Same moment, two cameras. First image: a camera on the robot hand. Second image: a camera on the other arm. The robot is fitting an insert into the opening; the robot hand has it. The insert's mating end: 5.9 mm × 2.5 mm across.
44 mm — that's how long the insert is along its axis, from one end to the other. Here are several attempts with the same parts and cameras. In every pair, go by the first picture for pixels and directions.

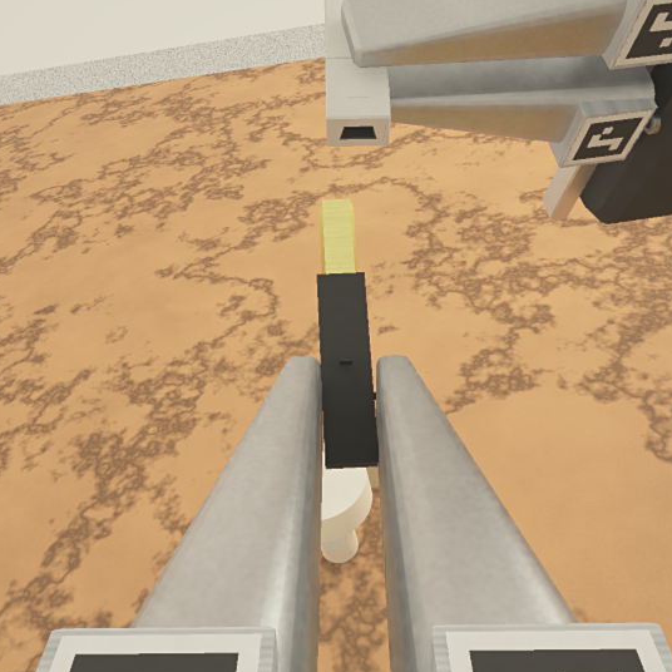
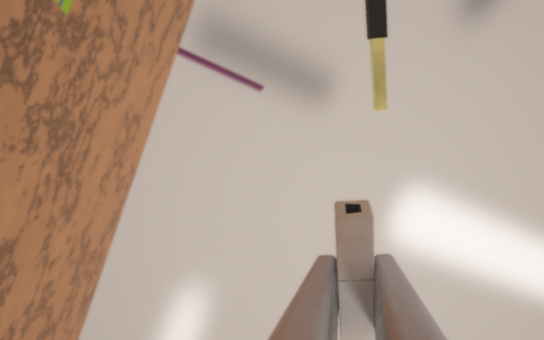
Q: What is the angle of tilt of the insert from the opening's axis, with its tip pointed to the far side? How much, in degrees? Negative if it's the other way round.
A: -3

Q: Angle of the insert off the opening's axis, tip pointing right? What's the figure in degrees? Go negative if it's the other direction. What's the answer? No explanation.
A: -2

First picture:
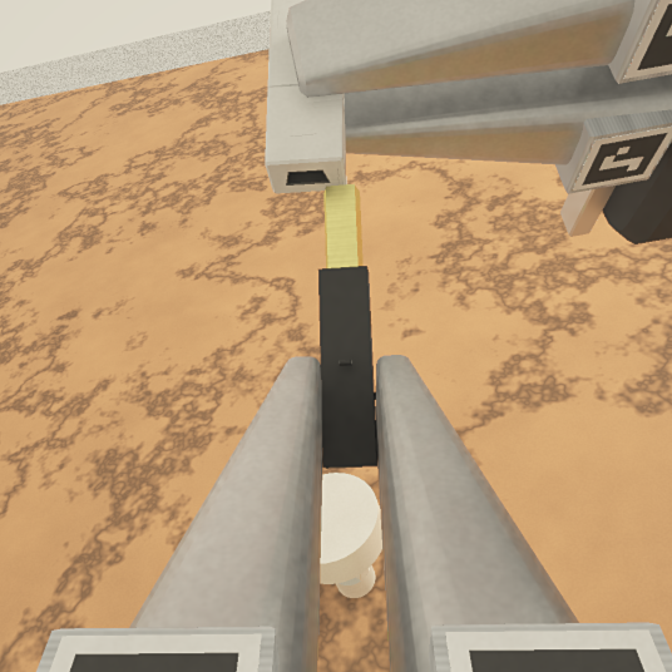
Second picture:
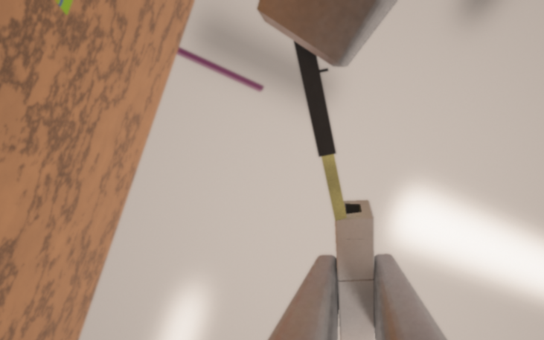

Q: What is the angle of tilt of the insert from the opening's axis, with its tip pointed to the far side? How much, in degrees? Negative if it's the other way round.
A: -9

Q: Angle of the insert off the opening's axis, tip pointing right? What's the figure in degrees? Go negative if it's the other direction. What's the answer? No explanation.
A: -1

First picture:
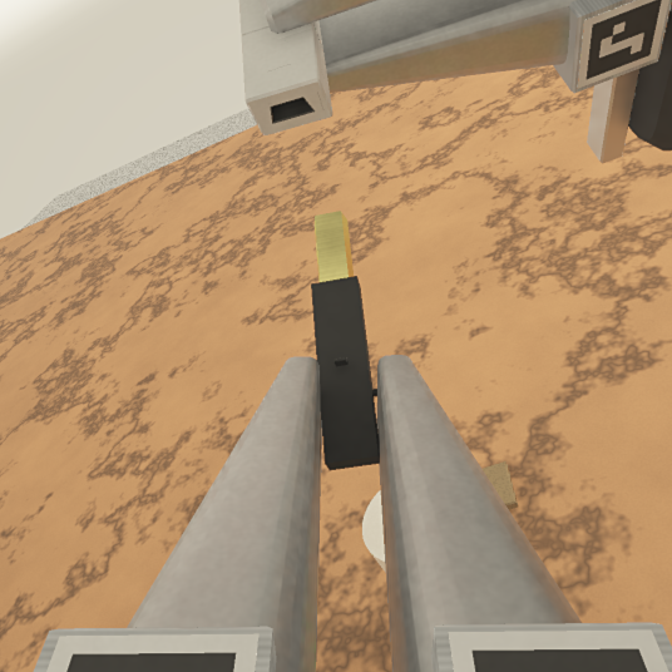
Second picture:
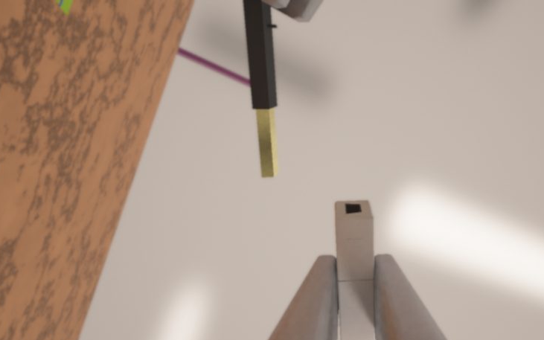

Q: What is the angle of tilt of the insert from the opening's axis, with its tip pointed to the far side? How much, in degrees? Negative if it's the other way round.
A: 1

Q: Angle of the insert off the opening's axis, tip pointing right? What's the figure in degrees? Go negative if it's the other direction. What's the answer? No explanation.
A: 2

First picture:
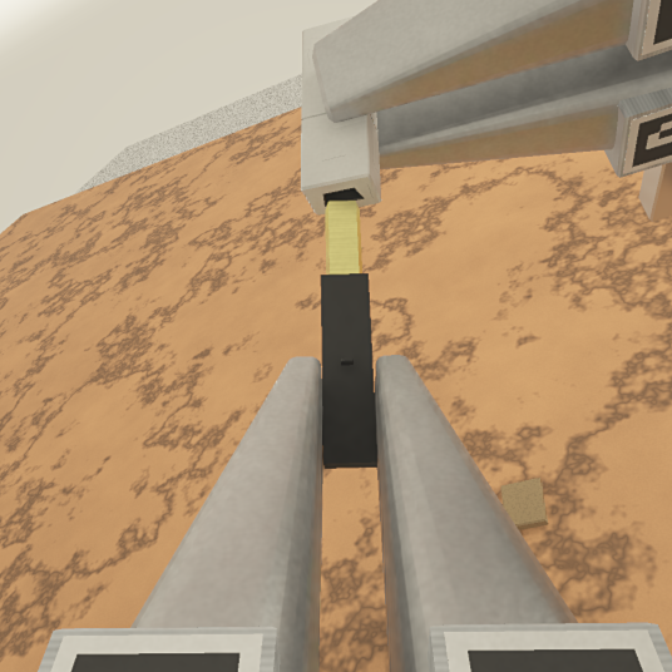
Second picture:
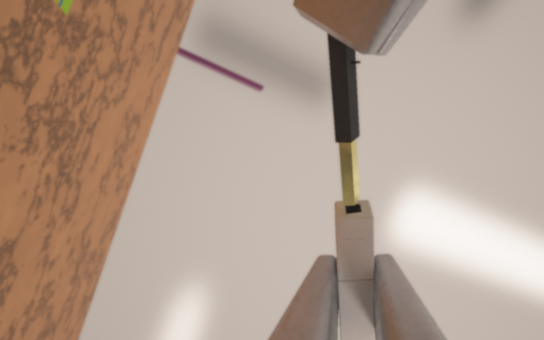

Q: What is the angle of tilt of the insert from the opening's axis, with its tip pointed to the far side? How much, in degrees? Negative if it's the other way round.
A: -2

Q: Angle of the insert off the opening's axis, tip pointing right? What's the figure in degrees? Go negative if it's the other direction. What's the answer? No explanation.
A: 0

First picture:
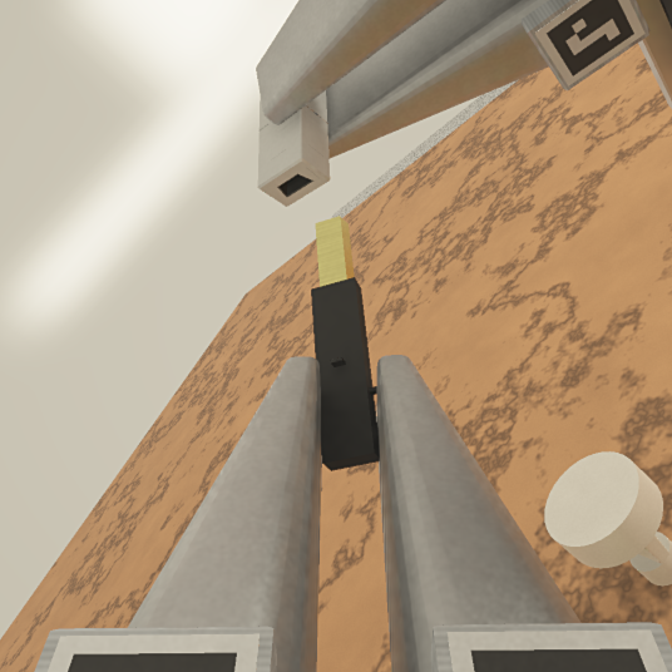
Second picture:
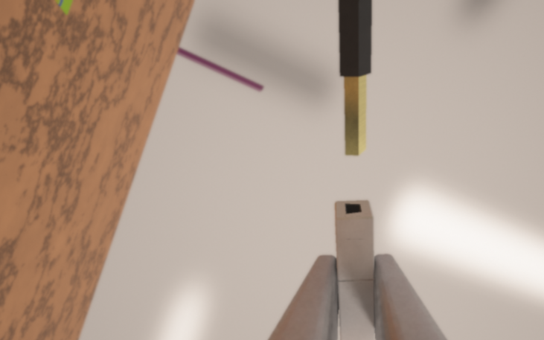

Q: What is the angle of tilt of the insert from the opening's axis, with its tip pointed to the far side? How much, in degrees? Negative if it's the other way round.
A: 3

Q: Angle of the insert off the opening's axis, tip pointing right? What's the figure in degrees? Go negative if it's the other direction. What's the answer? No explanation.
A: -2
